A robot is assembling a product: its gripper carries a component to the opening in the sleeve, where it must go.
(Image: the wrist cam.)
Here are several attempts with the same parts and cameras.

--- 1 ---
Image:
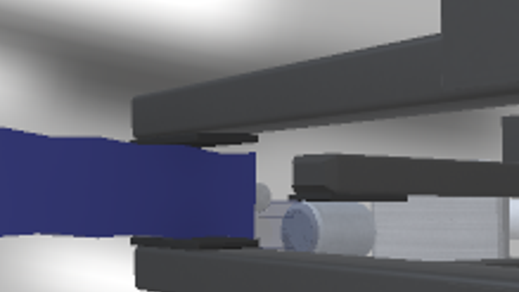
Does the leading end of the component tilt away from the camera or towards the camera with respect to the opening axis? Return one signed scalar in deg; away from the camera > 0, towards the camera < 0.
6
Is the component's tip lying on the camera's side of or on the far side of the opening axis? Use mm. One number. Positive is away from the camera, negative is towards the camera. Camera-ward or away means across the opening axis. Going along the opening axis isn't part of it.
0
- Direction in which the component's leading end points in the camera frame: [0.76, 0.05, 0.65]

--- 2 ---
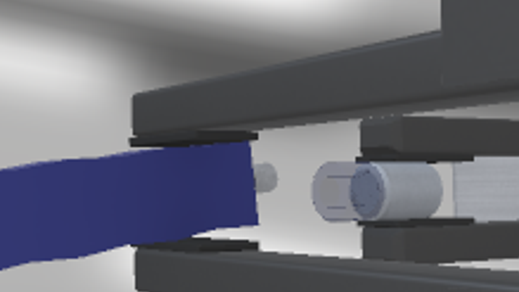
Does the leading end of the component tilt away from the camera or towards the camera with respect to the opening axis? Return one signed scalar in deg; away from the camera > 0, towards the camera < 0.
2
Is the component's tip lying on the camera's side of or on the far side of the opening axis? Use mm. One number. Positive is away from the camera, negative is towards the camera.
-4
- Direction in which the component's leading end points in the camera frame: [0.85, -0.12, 0.52]

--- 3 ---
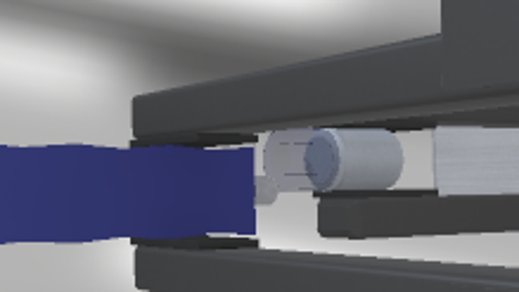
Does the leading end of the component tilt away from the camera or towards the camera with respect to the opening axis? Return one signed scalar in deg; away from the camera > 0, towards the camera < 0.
2
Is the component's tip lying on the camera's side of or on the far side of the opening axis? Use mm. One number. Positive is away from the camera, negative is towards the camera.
0
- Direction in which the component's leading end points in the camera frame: [0.85, 0.00, 0.53]

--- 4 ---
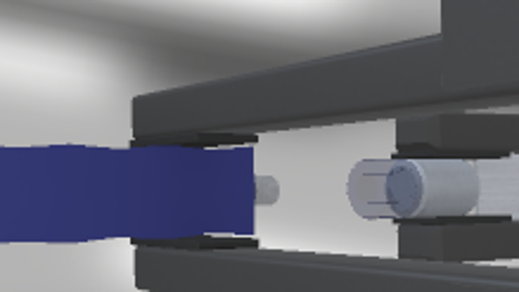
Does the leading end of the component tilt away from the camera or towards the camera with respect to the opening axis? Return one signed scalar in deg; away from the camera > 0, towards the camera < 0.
0
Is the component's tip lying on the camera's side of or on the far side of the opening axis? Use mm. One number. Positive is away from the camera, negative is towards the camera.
0
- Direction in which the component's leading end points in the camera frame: [0.87, -0.01, 0.49]

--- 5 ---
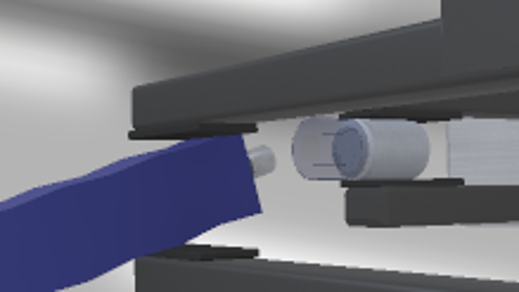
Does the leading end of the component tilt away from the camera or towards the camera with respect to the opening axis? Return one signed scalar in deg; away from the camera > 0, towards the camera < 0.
1
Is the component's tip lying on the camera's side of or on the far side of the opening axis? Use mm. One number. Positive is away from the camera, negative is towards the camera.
0
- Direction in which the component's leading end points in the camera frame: [0.83, -0.29, 0.47]

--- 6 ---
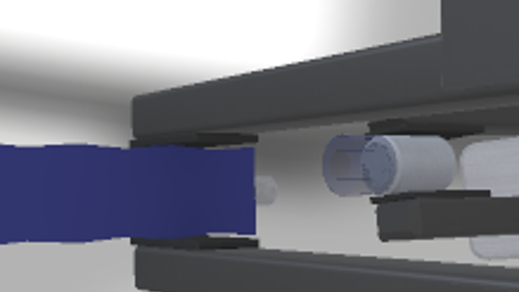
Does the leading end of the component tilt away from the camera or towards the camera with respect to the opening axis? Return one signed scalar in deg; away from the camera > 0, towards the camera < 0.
4
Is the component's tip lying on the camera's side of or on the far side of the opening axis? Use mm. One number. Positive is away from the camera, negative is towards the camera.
0
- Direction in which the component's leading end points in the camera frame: [0.84, 0.00, 0.54]

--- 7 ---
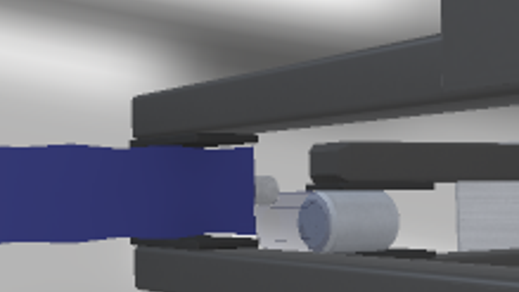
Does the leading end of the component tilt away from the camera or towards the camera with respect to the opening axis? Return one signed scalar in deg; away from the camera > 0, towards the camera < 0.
4
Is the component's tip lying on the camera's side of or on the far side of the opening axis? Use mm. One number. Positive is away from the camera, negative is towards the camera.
-1
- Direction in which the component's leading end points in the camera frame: [0.86, -0.01, 0.50]

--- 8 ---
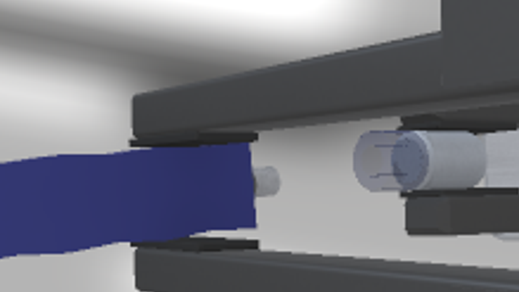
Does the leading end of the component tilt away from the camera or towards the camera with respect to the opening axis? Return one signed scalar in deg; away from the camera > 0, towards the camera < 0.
-2
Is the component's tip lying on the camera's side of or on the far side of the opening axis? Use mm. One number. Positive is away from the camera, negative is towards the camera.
0
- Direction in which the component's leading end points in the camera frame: [0.89, -0.08, 0.45]
